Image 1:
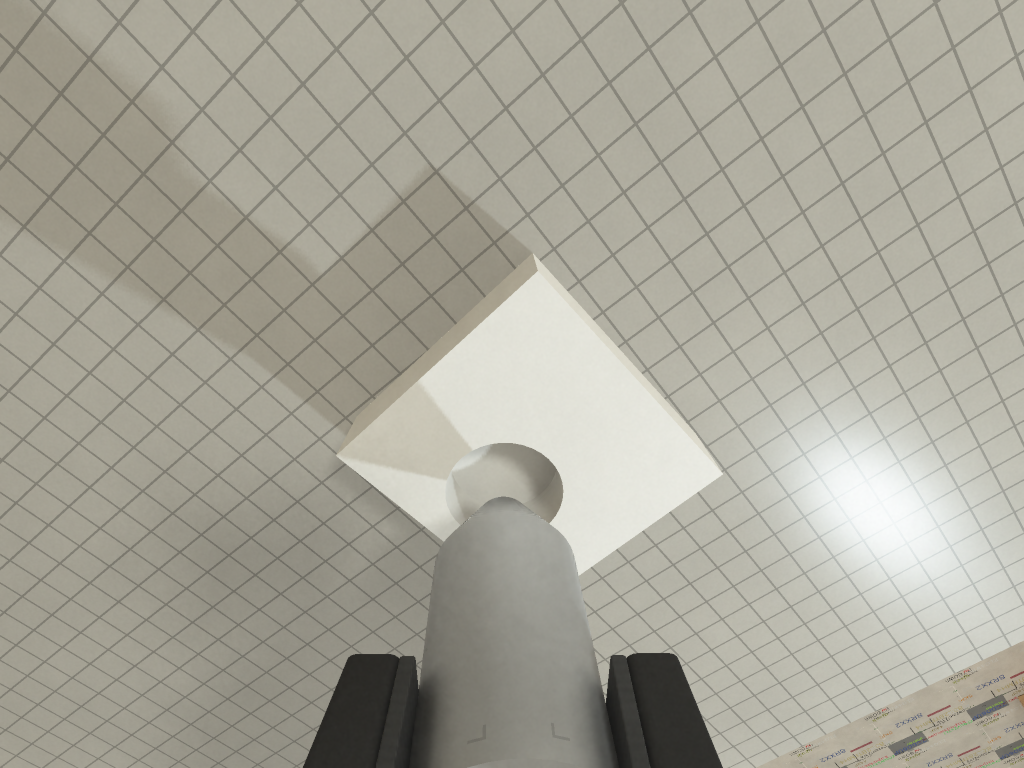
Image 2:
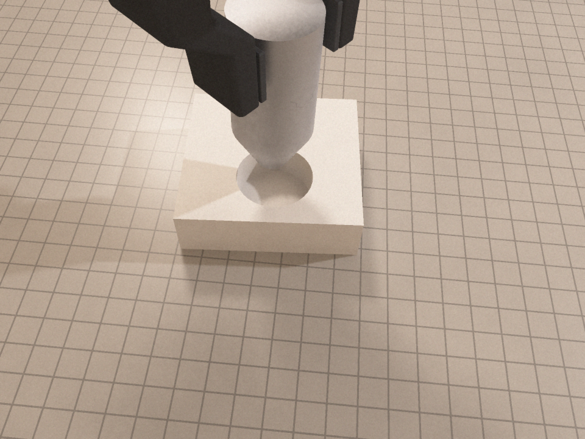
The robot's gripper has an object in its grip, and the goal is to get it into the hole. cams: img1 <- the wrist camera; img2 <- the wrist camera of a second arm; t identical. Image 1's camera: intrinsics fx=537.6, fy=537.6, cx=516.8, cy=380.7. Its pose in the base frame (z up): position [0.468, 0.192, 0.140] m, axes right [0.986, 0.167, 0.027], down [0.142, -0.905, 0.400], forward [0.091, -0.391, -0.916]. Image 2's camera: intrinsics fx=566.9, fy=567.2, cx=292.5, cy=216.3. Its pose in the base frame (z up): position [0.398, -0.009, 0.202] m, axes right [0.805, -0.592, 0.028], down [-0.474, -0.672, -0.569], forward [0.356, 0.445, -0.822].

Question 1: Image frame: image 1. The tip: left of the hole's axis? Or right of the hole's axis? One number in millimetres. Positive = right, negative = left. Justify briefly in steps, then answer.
Tip at (502, 517), hole at (504, 494)
Gap along the axis ≈ 11.0 mm
Pushed straight in, it lands at (502, 490)
Its miss has a component of 1.6 px left
Scale that way ≈ 3.79 px/mm
Offset = 1.6 / 3.79 = 0.4 mm
Answer: -0.4
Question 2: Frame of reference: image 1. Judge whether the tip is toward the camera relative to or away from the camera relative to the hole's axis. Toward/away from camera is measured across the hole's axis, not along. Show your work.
Image 1: tip at (502, 517), hole at (504, 494)
Image 2: tip at (272, 157), hole at (274, 175)
Let g be the gap along the axis, d the offset away from image 1's camera, and s the offset to the right in image 1
s ≈ -0.4 mm
In image 1 it looks 5.5 mm out along the axis: 0.58 g + 0.81 d = 5.5
In image 2 it looks 7.3 mm out along the axis: 0.63 g - 0.55 d + 0.55 s = 7.3
Solving: g = 11.0 mm, d = -1.1 mm
Answer: toward
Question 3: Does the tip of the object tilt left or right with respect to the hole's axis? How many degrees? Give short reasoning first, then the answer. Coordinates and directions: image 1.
Tip at (502, 517)
50 mm back along its center line: (511, 714)
If it were straight, that would be at (503, 715)
The difference has a component of 7.5 px right
At about 6.26 px/mm, that's 7.5 / 6.26 = 1.2 mm
Its tail end leans asin(1.2 / 50) = 1° that way, so its tip points left
Answer: left, 1 degree
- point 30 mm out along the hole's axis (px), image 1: (505, 577)
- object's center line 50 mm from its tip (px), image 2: (274, 52)
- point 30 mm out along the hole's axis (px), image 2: (274, 124)
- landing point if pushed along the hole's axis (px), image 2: (272, 175)
